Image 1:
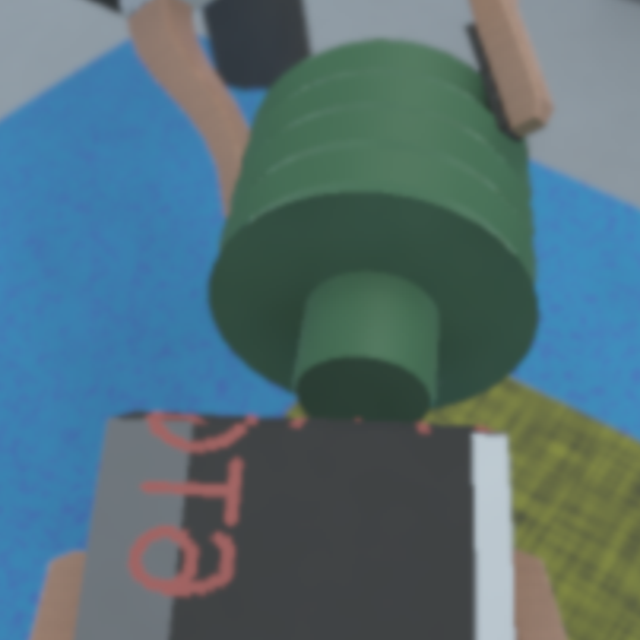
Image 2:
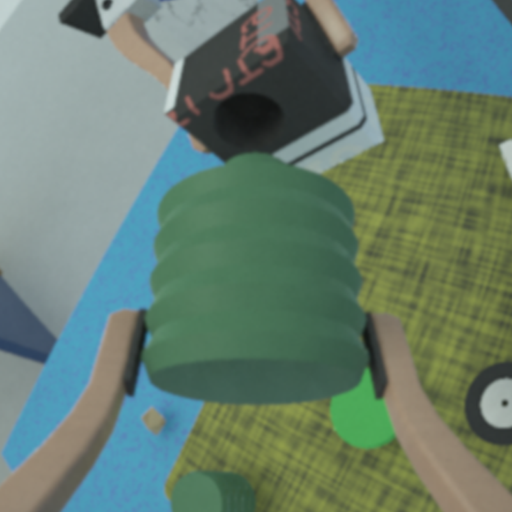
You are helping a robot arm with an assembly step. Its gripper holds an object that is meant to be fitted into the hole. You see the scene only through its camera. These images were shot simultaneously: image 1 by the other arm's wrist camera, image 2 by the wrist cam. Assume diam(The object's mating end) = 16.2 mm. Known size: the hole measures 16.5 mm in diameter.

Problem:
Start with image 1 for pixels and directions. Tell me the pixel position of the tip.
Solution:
(362, 399)

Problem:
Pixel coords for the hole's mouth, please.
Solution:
(340, 470)

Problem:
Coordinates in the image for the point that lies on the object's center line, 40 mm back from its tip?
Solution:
(387, 169)

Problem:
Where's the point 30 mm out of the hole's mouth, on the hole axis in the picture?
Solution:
(347, 237)

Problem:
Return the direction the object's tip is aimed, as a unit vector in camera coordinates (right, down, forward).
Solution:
[-0.15, 0.81, -0.56]

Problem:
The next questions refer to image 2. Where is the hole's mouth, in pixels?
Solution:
(248, 121)

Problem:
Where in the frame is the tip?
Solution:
(255, 175)

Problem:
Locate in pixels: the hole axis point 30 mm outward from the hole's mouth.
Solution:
(246, 226)

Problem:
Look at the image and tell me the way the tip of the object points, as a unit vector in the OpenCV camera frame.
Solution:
[0.03, -0.86, 0.51]

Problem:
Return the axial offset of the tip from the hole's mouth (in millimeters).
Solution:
11.3 mm

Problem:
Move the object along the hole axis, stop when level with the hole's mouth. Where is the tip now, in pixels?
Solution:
(256, 140)

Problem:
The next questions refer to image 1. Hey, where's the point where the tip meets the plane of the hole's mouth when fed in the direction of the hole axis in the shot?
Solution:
(360, 492)

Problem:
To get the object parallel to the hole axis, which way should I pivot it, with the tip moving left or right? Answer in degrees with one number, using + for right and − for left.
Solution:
4

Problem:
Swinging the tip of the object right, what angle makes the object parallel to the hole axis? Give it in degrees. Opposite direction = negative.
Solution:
4

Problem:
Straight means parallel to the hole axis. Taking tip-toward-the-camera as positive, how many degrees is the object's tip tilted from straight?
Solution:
7 degrees

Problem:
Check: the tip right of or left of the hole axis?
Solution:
Right

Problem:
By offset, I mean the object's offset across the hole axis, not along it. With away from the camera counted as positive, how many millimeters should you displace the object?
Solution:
-5.4 mm

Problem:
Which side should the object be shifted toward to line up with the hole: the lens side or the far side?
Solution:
the lens side

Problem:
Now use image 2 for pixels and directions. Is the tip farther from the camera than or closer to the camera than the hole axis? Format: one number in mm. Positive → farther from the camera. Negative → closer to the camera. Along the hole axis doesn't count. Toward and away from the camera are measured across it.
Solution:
5.6

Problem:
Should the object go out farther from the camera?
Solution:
No

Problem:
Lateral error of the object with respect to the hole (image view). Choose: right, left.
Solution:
Right

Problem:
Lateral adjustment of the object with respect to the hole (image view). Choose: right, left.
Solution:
Left
